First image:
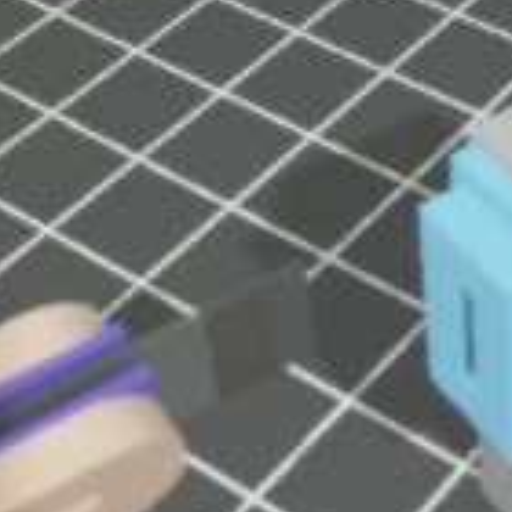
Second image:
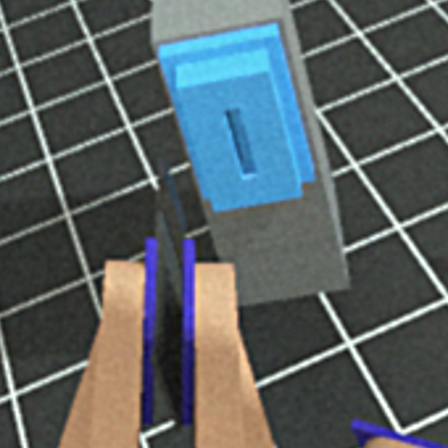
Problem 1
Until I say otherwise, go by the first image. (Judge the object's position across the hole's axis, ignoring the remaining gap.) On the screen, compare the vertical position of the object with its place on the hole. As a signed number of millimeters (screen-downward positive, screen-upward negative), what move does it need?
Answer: +9.6 mm
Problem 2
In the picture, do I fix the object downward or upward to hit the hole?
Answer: Fix it downward in the picture.
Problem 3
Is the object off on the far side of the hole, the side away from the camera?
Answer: Yes
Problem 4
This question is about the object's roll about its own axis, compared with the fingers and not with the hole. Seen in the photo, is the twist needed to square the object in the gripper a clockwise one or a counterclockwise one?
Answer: It's a clockwise twist.
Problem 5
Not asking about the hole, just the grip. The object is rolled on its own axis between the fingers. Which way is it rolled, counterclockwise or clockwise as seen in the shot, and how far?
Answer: Counterclockwise, 15.1°
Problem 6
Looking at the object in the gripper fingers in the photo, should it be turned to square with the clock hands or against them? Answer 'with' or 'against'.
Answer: with
